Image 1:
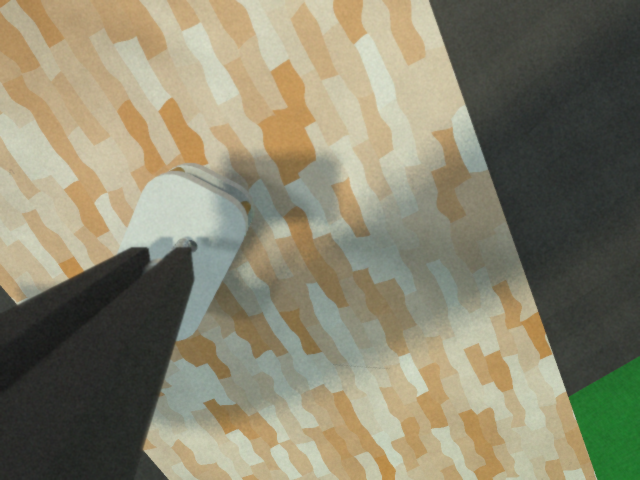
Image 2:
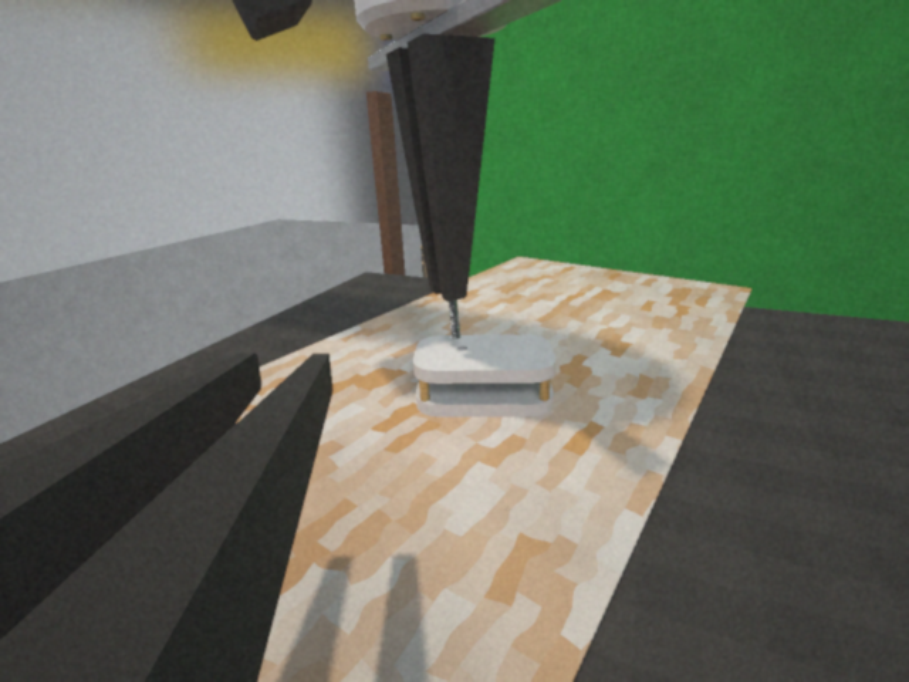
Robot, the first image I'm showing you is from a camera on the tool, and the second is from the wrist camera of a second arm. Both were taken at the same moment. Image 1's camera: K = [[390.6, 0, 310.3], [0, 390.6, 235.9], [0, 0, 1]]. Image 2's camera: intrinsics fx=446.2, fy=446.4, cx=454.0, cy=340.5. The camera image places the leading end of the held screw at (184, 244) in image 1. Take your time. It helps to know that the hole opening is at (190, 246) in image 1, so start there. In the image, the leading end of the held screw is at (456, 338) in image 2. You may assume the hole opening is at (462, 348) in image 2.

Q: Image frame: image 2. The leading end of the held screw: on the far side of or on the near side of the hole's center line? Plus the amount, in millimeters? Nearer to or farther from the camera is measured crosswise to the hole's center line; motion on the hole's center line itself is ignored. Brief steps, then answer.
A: Image 2: tip at (456, 338), hole at (462, 348)
Image 1: tip at (184, 244), hole at (190, 246)
Let g be the gap along the axis, d the offset away from image 2's camera, and s the offset to the right in image 2
s ≈ -3.0 mm
In image 2 it looks 5.1 mm out along the axis: 0.9 g + 0.43 d = 5.1
In image 1 it looks -2.4 mm across the axis (right is positive): 0.97 d + 0.24 s = -2.4
Solving: g = 6.5 mm, d = -1.7 mm
=> 1.7 mm to the near side

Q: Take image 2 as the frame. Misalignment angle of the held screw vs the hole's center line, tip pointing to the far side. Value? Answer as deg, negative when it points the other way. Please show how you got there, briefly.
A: If it were straight, the held screw would be seen about 66° from end-on
It's seen about 68° from end-on
Its rear end leans 68 - 66 = 2° to the far side, so its tip points to the near side
=> -2
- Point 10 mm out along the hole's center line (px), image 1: (182, 256)
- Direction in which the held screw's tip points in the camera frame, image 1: [-0.05, -0.31, 0.95]
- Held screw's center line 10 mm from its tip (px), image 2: (454, 319)
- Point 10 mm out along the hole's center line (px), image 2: (461, 330)
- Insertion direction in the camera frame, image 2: [0.03, 0.91, 0.41]
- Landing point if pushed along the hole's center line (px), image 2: (456, 349)
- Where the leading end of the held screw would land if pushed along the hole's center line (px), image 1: (189, 238)

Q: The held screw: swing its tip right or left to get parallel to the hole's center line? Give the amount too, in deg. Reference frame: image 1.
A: Hard to tell from this view: somewhere between 7° left and 28° right. A closer look or another angle would help.
